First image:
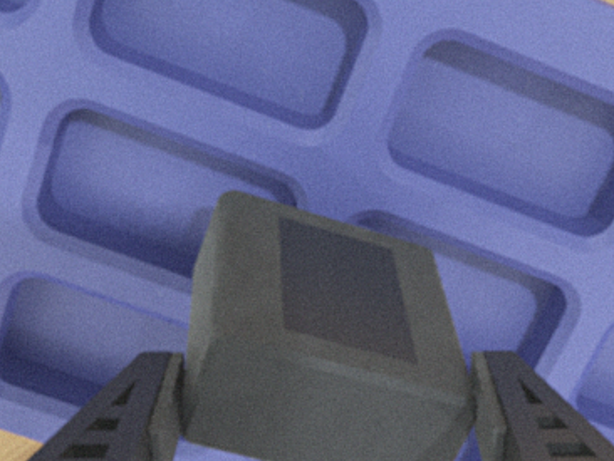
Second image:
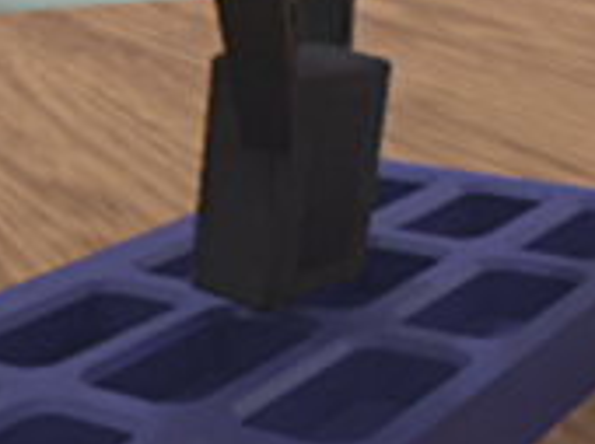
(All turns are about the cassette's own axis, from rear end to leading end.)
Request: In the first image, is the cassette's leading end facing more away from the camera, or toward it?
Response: Away
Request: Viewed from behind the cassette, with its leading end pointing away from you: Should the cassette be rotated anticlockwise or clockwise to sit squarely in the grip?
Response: Anticlockwise
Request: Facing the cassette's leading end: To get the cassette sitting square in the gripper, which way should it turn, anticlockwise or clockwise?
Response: Clockwise
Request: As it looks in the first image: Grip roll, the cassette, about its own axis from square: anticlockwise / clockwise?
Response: Clockwise
